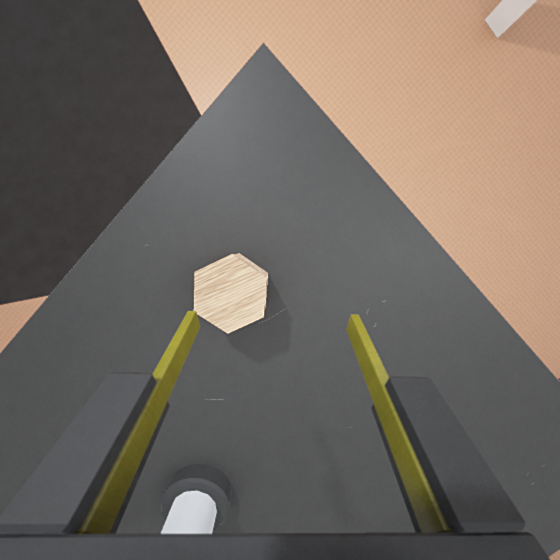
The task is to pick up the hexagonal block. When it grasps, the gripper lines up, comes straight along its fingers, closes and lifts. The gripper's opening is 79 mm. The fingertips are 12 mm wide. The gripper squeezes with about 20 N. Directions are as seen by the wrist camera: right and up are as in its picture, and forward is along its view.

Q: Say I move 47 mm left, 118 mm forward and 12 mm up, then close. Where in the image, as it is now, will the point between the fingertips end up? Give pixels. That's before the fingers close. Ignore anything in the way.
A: [235, 288]

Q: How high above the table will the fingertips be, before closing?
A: 16 mm

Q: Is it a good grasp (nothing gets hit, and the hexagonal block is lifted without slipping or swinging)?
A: Yes.

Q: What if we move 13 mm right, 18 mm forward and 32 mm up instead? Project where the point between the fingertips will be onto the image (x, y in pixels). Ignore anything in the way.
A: [295, 262]

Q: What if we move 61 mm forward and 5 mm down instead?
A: [276, 310]
